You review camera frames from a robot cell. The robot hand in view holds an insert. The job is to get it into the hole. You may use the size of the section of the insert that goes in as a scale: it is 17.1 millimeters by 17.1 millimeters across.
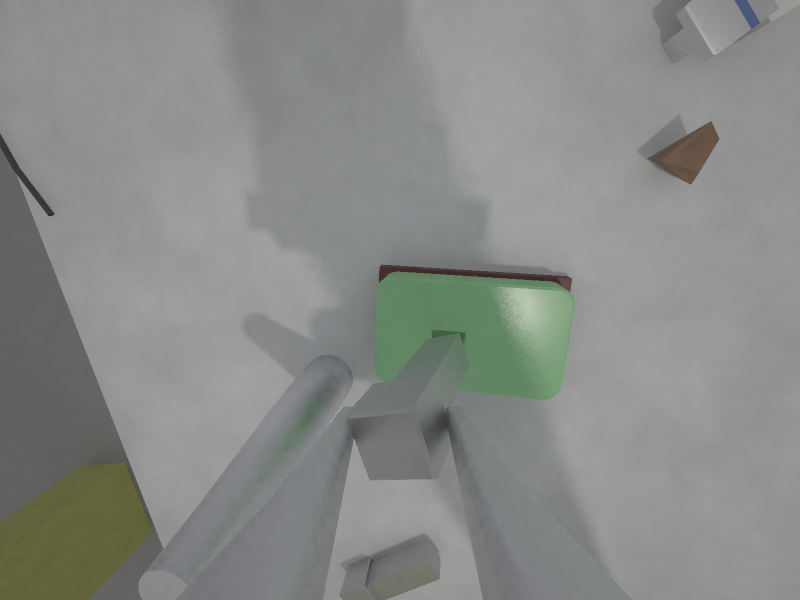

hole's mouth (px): (447, 347)
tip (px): (447, 352)
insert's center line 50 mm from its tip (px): (414, 406)
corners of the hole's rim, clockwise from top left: (432, 330), (465, 333), (462, 363), (430, 360)
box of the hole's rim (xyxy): [430, 330, 465, 363]
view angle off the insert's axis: 27°
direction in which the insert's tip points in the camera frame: [0.36, -0.26, 0.90]
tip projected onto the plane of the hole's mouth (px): (448, 334)
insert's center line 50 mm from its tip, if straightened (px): (445, 405)
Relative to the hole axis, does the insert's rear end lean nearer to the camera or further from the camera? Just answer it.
further
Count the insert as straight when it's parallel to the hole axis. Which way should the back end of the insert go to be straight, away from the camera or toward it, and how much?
Toward the camera, 3 degrees.
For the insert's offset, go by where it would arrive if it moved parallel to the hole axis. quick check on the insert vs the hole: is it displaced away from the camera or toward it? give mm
toward the camera, 8 mm
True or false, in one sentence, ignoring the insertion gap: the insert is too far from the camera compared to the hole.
False, it is not too far from the camera.
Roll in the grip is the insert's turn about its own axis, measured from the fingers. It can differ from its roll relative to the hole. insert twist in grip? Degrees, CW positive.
-19°
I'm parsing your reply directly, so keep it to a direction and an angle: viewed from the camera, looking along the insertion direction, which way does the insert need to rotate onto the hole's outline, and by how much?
clockwise 21°
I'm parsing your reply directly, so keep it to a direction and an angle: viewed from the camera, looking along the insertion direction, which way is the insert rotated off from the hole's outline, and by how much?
counterclockwise 21°
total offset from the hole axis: 8 mm
